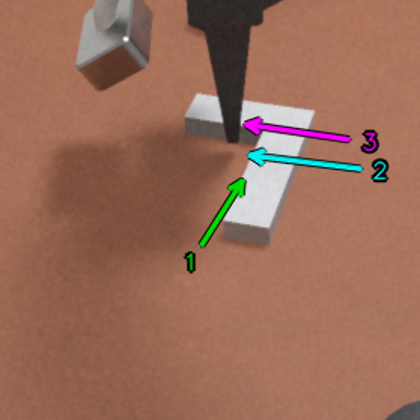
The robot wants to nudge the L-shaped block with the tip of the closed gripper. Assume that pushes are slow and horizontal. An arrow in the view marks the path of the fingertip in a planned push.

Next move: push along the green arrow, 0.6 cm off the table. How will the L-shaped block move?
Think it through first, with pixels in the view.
The push goes from (202, 244) to (242, 181).
In the view, it goes mostly up.
The center of mass is at (258, 153).
The push's line passes through the center of mass.
Pushing up, through the center of mass, slides it with almost no turn.
Answer: It slides along with almost no turn.
